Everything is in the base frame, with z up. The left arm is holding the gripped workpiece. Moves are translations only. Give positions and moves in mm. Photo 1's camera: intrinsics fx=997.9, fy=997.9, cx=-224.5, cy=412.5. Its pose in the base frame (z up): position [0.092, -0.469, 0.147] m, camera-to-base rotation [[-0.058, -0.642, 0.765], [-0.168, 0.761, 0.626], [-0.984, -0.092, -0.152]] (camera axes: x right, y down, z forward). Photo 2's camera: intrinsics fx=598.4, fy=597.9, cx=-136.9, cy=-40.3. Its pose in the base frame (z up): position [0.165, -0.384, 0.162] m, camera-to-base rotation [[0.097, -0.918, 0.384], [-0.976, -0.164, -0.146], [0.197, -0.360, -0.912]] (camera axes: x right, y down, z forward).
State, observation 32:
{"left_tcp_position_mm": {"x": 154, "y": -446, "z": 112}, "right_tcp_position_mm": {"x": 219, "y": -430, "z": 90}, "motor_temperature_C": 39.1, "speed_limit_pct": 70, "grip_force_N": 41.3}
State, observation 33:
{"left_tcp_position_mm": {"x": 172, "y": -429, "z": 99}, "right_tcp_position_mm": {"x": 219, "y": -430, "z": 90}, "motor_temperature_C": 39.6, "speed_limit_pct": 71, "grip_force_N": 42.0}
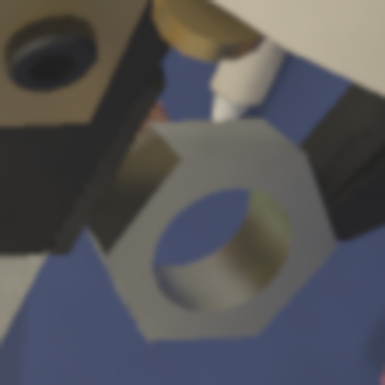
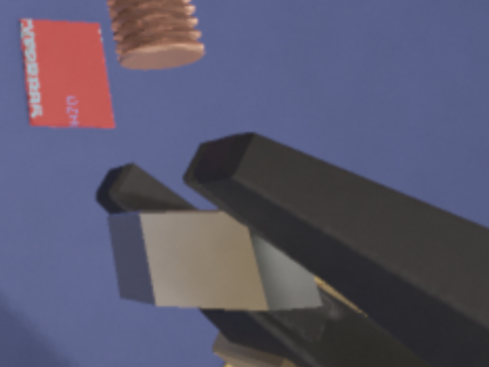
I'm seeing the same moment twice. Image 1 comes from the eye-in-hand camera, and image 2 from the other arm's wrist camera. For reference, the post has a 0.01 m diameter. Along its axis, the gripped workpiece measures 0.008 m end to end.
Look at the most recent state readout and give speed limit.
71%

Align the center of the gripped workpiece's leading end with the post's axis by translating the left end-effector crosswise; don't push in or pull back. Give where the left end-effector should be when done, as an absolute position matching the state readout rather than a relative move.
{"x": 172, "y": -429, "z": 99}
